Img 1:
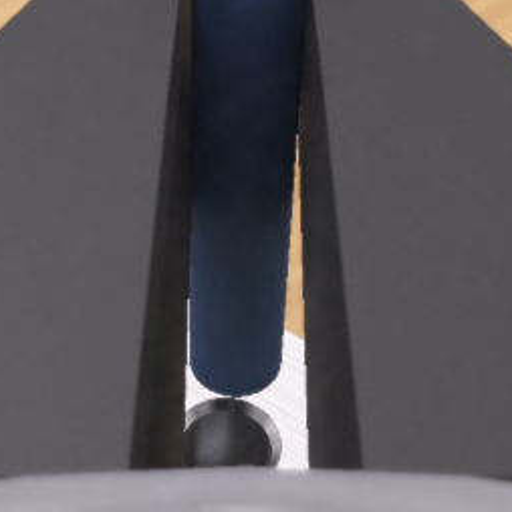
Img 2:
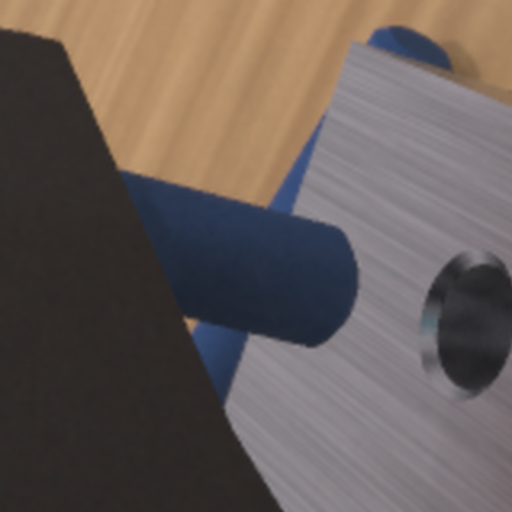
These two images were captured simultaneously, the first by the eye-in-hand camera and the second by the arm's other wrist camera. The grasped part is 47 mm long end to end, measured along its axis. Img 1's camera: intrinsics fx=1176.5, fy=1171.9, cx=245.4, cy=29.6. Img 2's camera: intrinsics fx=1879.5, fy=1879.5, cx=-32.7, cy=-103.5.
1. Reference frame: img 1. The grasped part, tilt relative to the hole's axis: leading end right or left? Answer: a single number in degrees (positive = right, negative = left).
+2.9

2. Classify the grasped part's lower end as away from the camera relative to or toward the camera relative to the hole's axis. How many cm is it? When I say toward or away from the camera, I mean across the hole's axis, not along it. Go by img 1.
0.00 cm

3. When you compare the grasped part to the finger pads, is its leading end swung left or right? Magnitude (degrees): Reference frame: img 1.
1.7° left

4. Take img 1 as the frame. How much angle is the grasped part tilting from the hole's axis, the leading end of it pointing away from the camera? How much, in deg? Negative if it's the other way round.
-0.3

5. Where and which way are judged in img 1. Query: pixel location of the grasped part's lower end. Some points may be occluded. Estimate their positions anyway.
(235, 367)

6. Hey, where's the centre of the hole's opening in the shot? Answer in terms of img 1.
(227, 442)

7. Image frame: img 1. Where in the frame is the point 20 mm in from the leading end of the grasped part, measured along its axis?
(241, 192)

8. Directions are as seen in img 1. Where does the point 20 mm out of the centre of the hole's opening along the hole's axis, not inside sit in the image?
(244, 289)

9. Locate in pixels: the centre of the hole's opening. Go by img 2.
(466, 323)

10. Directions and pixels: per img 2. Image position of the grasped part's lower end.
(333, 289)

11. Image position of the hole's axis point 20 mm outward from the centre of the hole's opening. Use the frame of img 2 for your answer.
(206, 254)

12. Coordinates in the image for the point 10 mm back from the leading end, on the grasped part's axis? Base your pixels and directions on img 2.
(195, 254)

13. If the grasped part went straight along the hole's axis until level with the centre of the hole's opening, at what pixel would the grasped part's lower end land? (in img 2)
(465, 324)

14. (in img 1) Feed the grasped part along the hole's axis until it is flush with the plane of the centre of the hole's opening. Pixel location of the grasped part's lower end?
(226, 442)

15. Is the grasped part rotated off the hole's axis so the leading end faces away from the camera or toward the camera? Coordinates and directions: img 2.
toward

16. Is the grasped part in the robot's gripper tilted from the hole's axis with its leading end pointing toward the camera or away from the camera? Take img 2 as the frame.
toward
